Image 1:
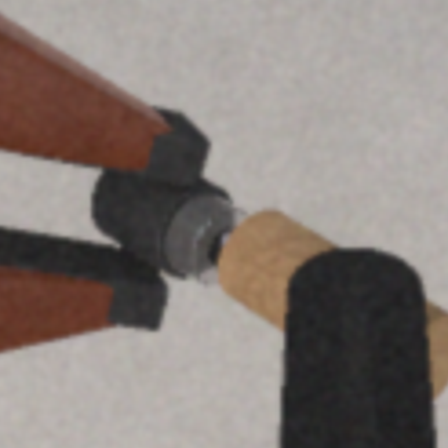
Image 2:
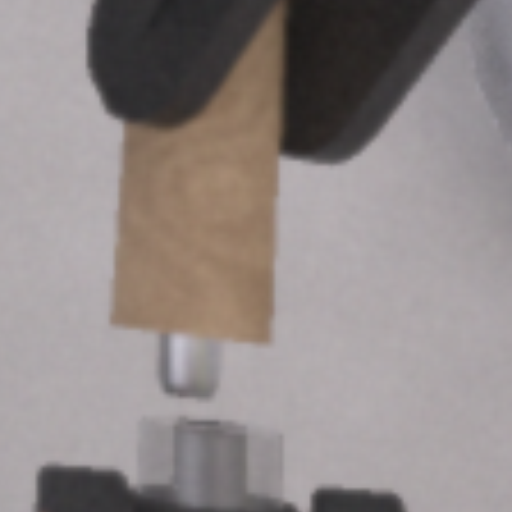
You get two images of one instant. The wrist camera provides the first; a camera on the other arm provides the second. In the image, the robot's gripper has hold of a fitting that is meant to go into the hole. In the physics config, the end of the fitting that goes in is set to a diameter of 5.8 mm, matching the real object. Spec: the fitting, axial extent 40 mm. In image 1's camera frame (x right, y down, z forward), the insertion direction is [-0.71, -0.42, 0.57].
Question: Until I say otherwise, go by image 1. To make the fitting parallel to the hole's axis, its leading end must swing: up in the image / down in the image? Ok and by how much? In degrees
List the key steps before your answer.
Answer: Leading end at [232, 239]
10 mm back along its center line: [277, 268]
If it were straight, that would be at [277, 265]
The difference has a component of 2.6 px down in the image
At about 6.93 px/mm, that's 2.6 / 6.93 = 0.4 mm
Its back end leans asin(0.4 / 10) = 2° that way, so its leading end points up in the image
Answer: down, 2°
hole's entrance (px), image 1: [224, 248]
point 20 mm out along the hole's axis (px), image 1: [317, 301]
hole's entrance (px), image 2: [210, 423]
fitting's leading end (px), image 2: [186, 396]
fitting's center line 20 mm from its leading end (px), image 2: [198, 170]
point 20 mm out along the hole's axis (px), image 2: [212, 197]
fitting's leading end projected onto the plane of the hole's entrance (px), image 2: [186, 423]
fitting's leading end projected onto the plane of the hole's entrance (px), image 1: [222, 233]
